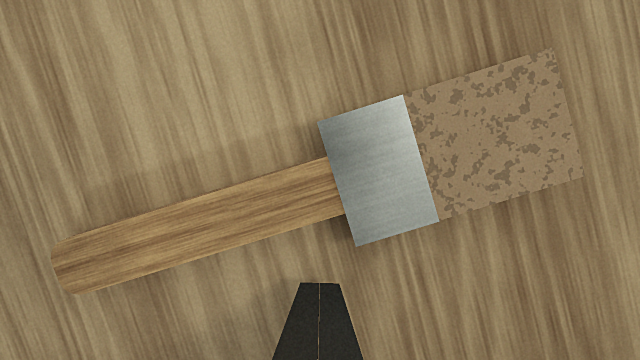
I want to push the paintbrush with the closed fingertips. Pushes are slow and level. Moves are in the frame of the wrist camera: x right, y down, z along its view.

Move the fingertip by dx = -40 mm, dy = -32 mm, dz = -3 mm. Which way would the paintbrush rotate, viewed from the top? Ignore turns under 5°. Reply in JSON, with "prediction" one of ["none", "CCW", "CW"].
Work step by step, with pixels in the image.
The push goes from (319, 298) to (190, 200).
In the image, it goes mostly left.
The center of mass is at (344, 180).
The push's line passes below the center of mass.
Pushing left, below the center of mass, turns it clockwise.
Answer: {"prediction": "CW"}
